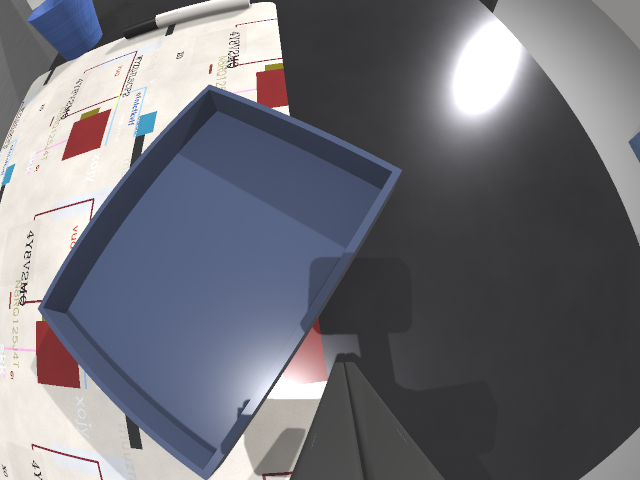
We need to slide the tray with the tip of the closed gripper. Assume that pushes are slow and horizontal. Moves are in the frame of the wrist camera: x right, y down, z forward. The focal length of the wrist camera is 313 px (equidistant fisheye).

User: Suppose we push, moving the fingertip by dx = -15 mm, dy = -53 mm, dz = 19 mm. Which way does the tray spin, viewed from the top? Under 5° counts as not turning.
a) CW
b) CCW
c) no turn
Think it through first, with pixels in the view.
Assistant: The push goes from (343, 366) to (309, 243).
In the view, it goes mostly up.
The center of mass is at (203, 255). Projected to the push's height, it's at (195, 247).
The push's line passes right of the center of mass.
Pushing up, right of the center of mass, turns it counterclockwise.
Answer: b

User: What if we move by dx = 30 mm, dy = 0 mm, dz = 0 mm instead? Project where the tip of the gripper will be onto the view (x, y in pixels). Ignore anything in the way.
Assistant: (409, 363)

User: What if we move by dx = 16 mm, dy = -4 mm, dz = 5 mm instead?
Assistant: (378, 353)
